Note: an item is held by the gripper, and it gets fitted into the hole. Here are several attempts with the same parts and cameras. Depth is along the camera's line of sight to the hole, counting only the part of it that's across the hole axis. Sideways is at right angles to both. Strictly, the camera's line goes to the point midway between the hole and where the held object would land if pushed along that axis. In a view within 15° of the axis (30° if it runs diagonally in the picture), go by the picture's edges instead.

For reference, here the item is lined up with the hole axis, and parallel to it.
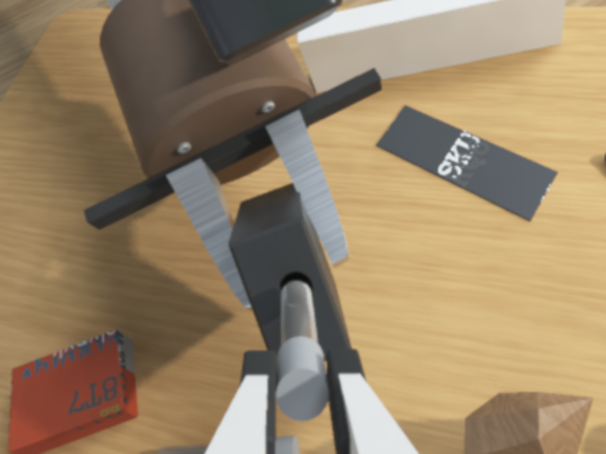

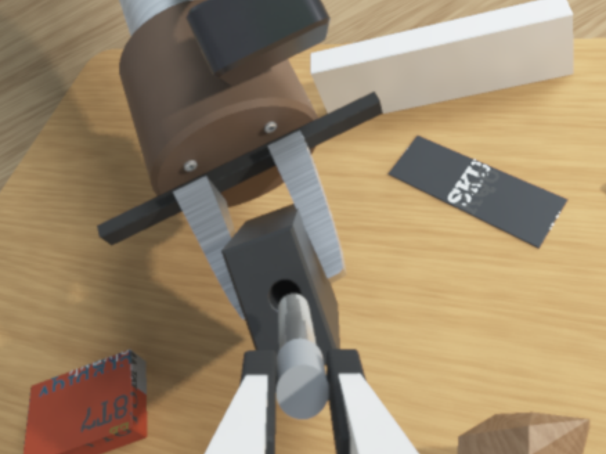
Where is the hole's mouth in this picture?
[284, 296]

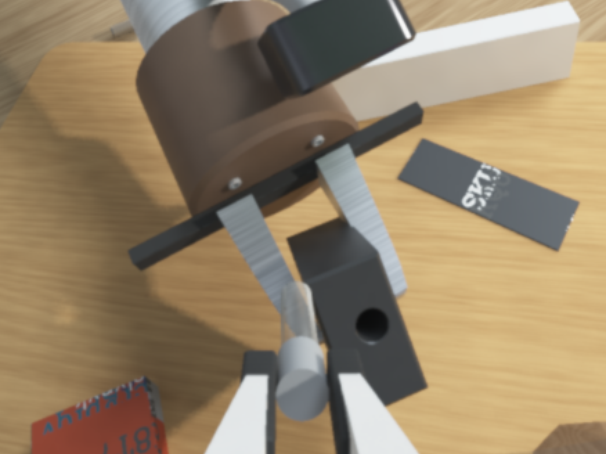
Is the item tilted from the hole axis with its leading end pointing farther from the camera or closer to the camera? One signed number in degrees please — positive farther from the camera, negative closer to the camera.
-1
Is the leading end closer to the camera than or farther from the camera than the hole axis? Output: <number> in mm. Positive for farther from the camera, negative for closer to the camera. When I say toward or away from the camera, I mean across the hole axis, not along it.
-19
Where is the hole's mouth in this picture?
[372, 325]

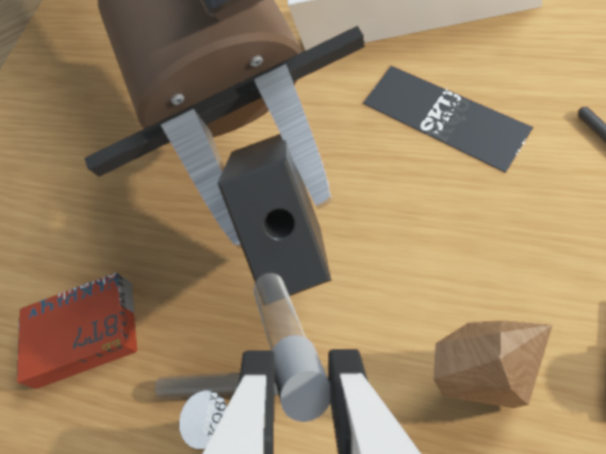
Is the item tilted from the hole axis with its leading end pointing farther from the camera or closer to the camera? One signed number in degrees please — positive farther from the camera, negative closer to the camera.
-1
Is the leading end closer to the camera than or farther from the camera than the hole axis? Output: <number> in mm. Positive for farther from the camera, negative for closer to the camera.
12
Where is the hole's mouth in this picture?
[279, 224]

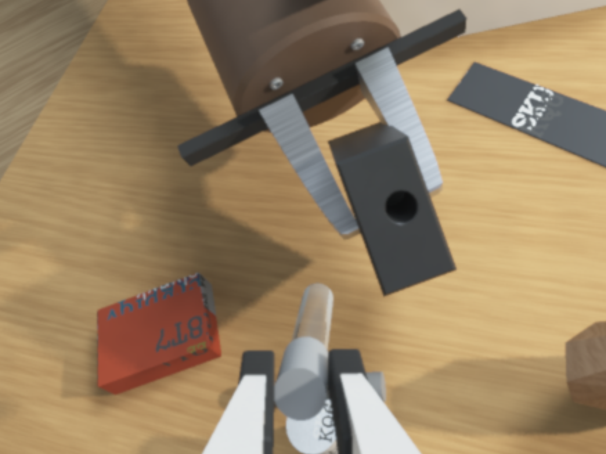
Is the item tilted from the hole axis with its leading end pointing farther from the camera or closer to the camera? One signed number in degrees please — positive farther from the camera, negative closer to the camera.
2
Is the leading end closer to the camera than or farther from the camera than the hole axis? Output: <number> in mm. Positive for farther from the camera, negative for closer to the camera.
15
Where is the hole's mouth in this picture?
[401, 207]

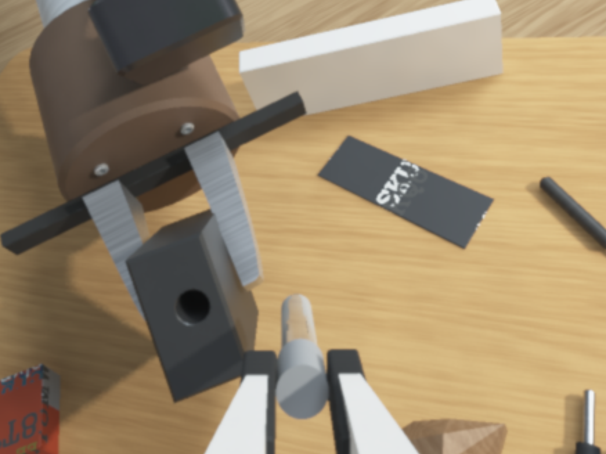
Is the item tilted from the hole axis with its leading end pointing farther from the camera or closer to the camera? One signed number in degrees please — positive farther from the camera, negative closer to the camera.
0
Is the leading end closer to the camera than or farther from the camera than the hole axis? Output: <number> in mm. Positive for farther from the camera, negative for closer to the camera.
-6
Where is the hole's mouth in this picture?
[192, 307]

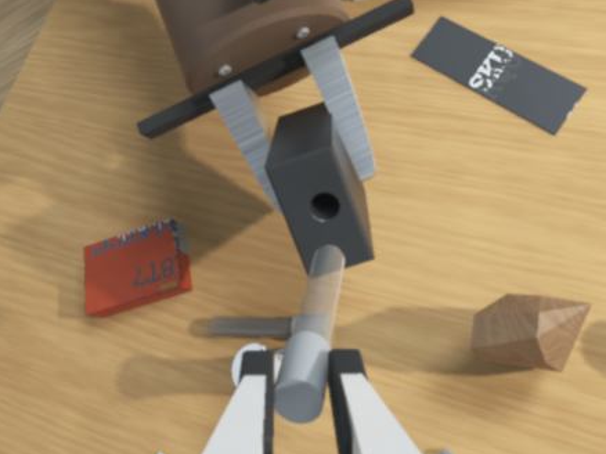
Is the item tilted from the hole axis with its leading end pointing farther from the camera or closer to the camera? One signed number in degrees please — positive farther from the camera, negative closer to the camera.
-2
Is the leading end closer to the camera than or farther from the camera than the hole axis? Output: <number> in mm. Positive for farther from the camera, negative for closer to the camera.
2
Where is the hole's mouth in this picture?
[324, 206]

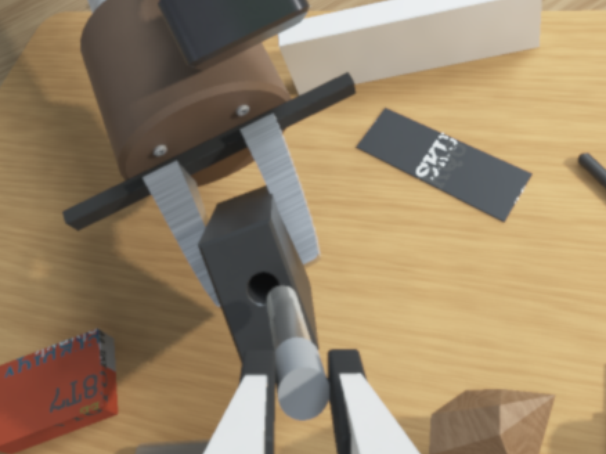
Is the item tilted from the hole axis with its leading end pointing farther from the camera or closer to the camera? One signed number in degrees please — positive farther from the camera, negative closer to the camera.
2
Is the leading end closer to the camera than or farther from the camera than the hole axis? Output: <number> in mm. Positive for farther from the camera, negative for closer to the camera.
-1
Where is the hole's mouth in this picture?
[263, 288]
